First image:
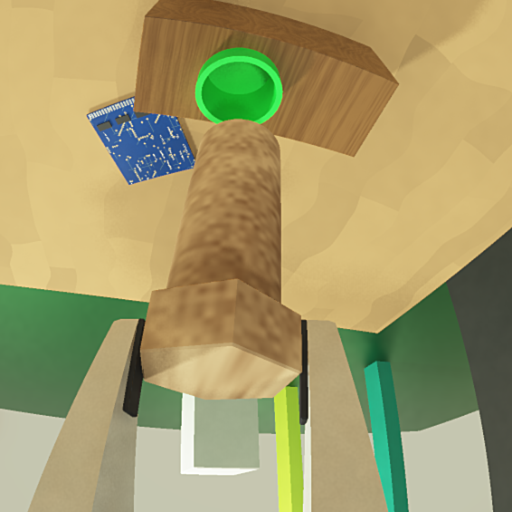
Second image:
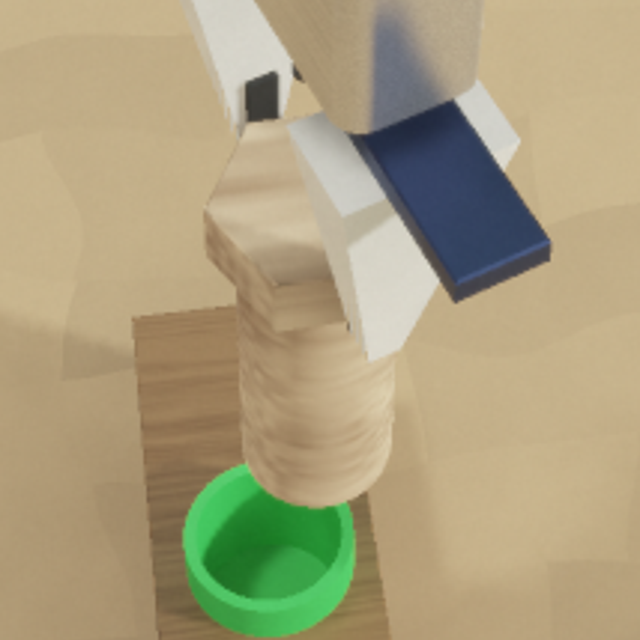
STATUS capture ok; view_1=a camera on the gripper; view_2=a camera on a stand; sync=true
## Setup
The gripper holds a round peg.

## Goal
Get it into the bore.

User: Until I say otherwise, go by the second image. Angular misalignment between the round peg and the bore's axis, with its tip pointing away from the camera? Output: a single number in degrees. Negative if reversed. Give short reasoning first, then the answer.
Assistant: If it were straight, the round peg would be seen about 33° from end-on
It's seen about 29° from end-on
Its rear end leans 33 - 29 = 4° closer to the camera, so its tip points farther from the camera
Answer: 4

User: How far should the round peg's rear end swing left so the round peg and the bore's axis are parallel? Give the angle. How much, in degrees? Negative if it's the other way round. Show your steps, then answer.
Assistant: Tip at (316, 438)
50 mm back along its center line: (317, 310)
If it were straight, that would be at (313, 296)
The difference has a component of 3.4 px right
At about 5.07 px/mm, that's 3.4 / 5.07 = 0.7 mm
Its rear end leans asin(0.7 / 50) = 1° that way, so its tip points left
Answer: 1

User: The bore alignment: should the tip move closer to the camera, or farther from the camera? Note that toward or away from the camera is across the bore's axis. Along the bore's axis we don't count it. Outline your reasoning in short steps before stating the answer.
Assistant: The second image: tip at (316, 438), bore at (269, 533)
The first image: tip at (239, 153), bore at (238, 94)
Let g be the gap along the axis, d the offset away from the second image's camera, and s the offset to the right in the second image
s ≈ 11.0 mm
In the second image it looks 18.6 mm out along the axis: 0.52 g + 0.86 d - 0.02 s = 18.6
In the first image it looks 0.5 mm across the axis (right is positive): 0.95 d - 0.33 s = 0.5
Solving: g = 29.0 mm, d = 4.3 mm
Answer: Closer

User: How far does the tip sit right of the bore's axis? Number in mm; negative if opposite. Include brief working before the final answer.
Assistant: Tip at (316, 438), bore at (269, 533)
Gap along the axis ≈ 29.4 mm
Pushed straight in, it lands at (318, 513)
Its miss has a component of 50.1 px right
Scale that way ≈ 4.56 px/mm
Offset = 50.1 / 4.56 = 11.0 mm
Answer: 11.0
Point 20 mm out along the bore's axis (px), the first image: (238, 116)
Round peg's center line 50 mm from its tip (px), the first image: (228, 250)
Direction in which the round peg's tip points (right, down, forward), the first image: [0.04, -0.89, 0.45]
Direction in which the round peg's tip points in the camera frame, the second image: [-0.03, 0.70, 0.71]
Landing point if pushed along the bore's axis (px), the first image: (239, 116)

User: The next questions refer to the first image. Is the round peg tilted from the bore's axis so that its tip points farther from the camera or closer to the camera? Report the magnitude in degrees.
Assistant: Farther, 1°
